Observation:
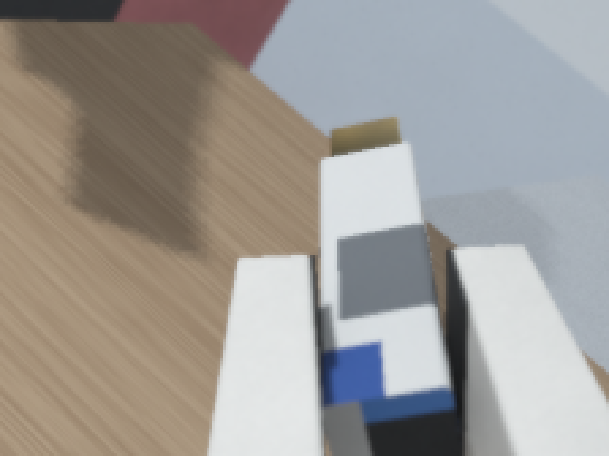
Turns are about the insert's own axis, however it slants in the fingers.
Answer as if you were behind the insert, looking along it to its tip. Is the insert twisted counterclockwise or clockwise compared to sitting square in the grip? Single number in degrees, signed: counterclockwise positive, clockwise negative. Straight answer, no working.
10
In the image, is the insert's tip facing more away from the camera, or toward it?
Away
